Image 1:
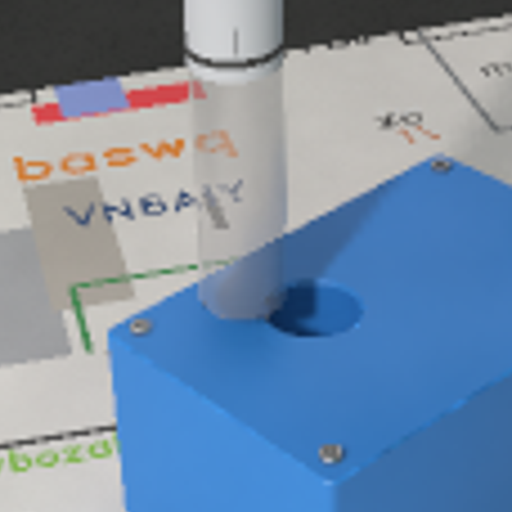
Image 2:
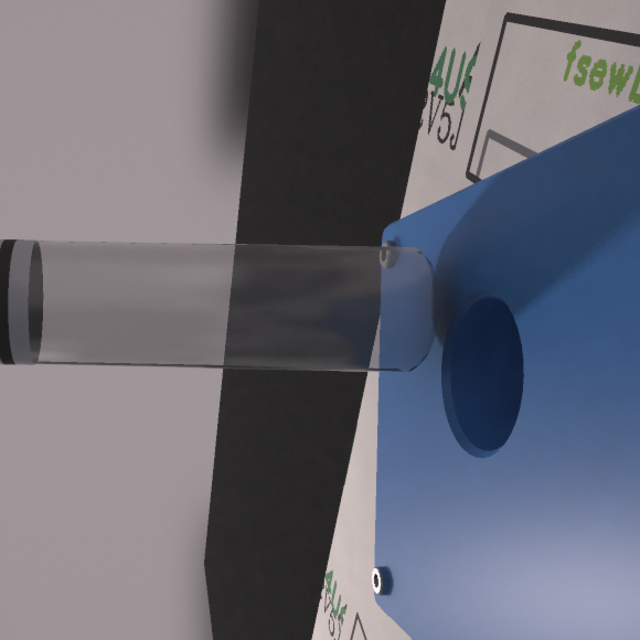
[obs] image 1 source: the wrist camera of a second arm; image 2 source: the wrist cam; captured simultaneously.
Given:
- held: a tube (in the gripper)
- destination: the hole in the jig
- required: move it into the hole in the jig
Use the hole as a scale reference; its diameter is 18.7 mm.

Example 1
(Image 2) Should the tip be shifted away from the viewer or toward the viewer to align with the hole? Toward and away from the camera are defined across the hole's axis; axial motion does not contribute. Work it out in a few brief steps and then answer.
Image 2: tip at [414, 310], hole at [477, 373]
Image 1: tip at [243, 298], hole at [312, 307]
Let g be the gap along the axis, d the offset away from image 2's camera, and s the offset downward in image 2
s ≈ -8.0 mm
In image 2 it looks 7.8 mm out along the axis: 0.9 g + 0.43 d + 0.02 s = 7.8
In image 1 it looks 1.8 mm out along the axis: 0.81 g - 0.4 d - 0.42 s = 1.8
Solving: g = 3.5 mm, d = 11.1 mm
So: Toward
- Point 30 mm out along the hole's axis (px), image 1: [312, 177]
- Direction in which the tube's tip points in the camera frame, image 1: [0.10, 0.79, 0.60]
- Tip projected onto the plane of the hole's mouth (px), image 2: [440, 310]
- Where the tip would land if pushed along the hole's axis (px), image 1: [243, 312]
